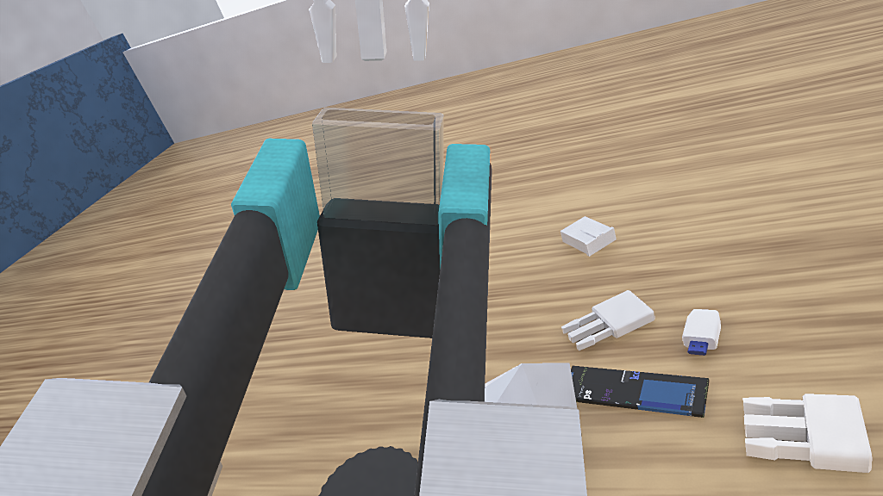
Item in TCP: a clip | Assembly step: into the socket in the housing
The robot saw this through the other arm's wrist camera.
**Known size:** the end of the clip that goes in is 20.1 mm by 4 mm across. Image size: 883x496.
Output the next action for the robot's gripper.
Roll the clip 5° clockwise, as seen from its tail end. Then guide it straight in.

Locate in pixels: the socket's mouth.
[378, 117]

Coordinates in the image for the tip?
[374, 58]

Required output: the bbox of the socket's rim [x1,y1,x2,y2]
[320, 109, 435, 125]

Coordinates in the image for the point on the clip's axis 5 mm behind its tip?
[371, 29]

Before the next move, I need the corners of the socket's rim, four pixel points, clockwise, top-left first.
[327, 109], [435, 114], [432, 125], [320, 119]

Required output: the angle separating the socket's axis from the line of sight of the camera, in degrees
67°

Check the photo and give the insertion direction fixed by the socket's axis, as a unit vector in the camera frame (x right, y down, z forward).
[0.00, 0.83, 0.56]

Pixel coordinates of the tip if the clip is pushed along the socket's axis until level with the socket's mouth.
[378, 117]
